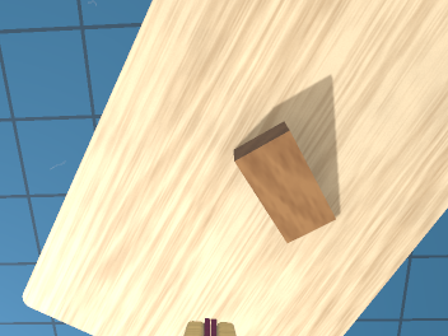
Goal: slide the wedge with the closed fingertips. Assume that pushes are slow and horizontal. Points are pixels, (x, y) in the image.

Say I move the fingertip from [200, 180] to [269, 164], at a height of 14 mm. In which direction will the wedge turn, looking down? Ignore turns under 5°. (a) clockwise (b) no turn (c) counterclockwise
a
